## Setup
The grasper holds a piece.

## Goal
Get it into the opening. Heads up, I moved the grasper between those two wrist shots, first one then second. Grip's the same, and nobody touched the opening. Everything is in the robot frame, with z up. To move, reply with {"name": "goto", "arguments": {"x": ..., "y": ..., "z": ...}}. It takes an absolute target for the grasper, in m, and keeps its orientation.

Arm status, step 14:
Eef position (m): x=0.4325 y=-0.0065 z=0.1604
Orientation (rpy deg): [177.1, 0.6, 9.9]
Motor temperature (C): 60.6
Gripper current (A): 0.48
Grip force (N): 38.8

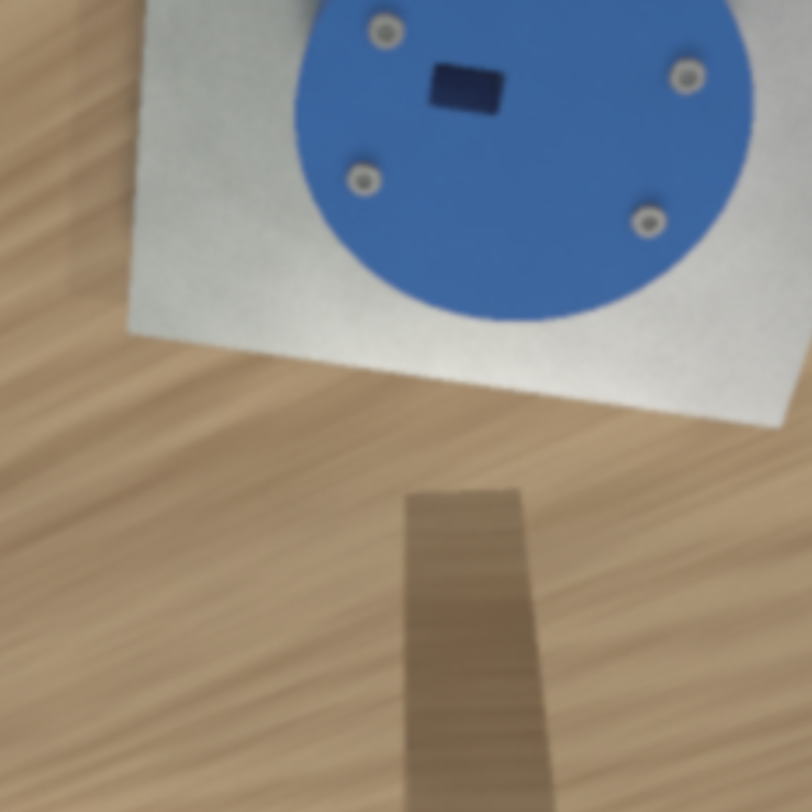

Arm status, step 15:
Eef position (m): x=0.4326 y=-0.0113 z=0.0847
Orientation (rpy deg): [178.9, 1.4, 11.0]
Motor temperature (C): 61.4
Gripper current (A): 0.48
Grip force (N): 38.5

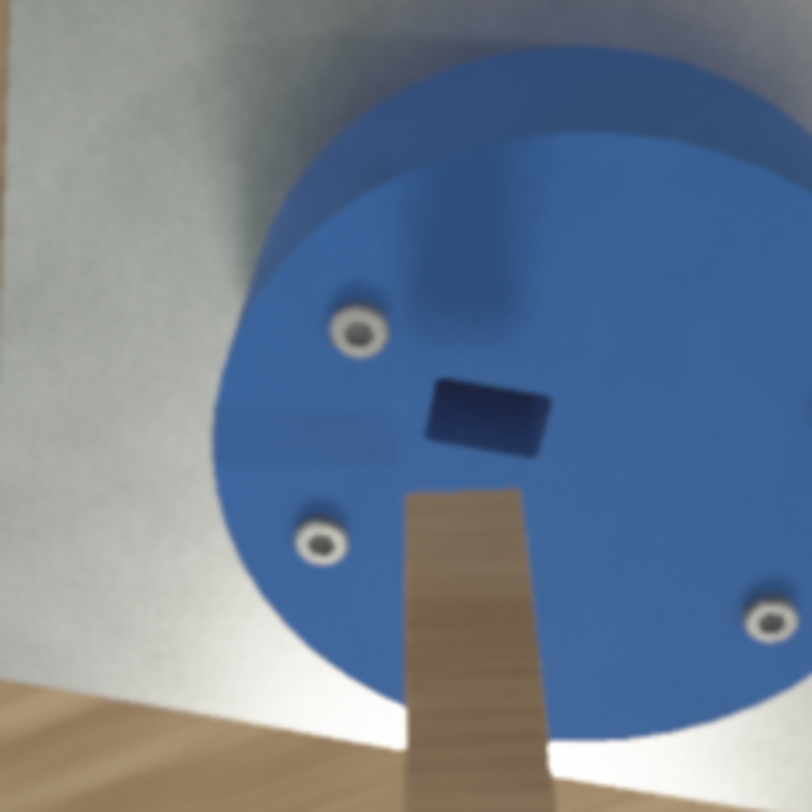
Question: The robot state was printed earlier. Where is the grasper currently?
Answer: x=0.4326 y=-0.0113 z=0.0847
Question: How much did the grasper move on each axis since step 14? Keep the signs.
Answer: x=0.0001 y=-0.0048 z=-0.0757
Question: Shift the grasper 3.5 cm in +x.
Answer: {"name": "goto", "arguments": {"x": 0.4676, "y": -0.0113, "z": 0.0847}}
